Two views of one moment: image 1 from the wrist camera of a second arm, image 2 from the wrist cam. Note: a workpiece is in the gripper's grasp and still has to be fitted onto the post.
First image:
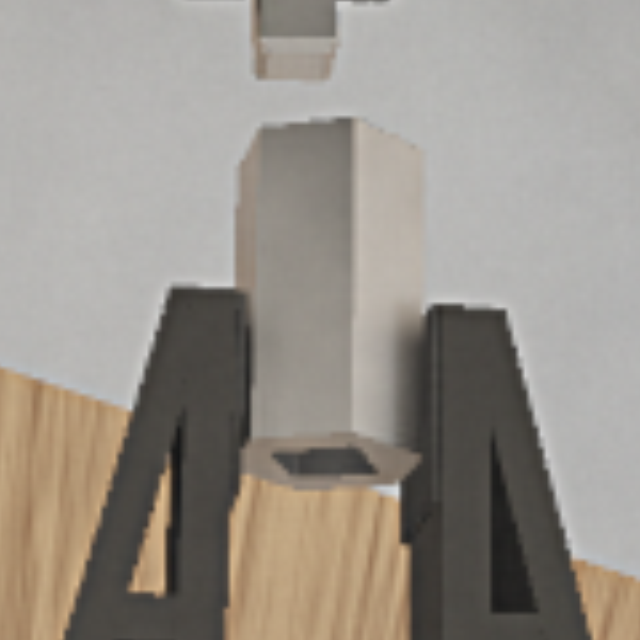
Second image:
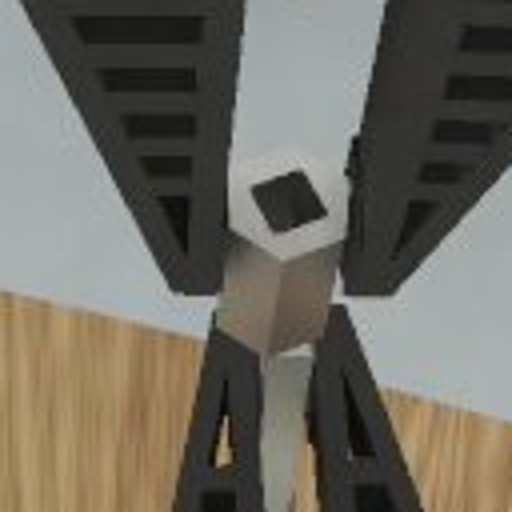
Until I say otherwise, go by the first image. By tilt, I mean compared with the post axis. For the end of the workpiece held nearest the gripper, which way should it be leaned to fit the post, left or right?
right

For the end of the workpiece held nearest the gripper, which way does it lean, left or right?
left

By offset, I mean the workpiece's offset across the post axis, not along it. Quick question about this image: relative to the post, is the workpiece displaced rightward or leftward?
It's displaced rightward.

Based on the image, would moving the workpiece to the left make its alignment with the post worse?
No

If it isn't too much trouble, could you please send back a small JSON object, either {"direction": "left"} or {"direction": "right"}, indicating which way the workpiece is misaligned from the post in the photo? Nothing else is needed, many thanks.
{"direction": "right"}

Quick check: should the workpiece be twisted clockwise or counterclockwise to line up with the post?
clockwise
